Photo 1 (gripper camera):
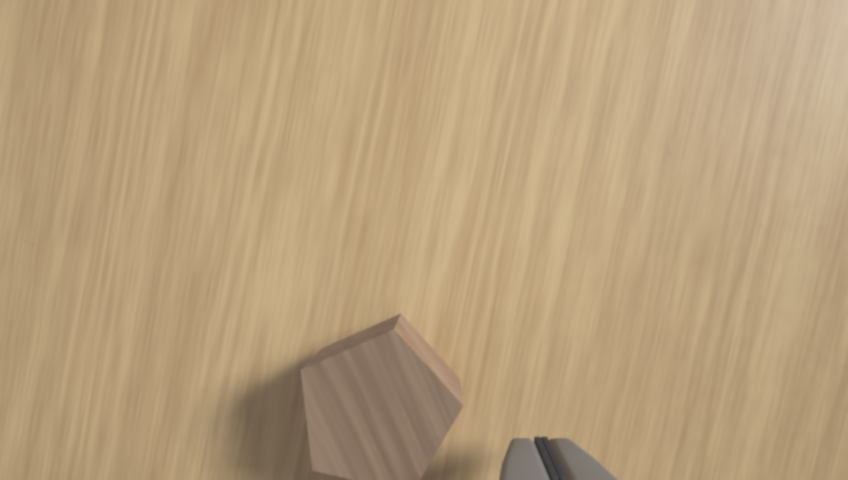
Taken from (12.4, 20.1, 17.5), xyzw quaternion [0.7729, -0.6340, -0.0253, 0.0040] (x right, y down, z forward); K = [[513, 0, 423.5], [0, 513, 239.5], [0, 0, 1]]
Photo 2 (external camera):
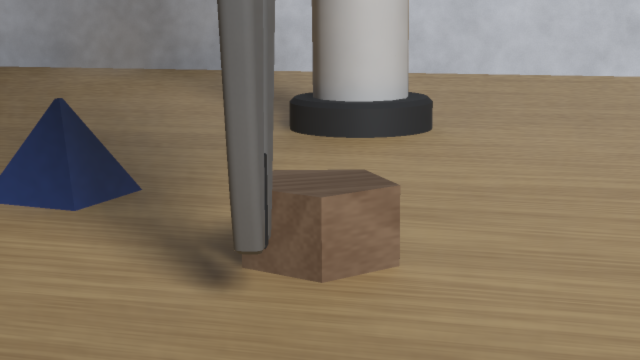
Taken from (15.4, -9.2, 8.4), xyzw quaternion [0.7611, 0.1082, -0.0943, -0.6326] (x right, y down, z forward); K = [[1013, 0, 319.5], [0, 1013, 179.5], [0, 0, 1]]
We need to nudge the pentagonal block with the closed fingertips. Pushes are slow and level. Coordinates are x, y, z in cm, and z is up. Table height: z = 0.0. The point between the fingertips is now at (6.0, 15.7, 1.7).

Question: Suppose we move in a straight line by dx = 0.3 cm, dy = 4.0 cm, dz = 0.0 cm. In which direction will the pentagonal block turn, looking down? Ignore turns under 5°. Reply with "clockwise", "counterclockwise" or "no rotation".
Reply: no rotation
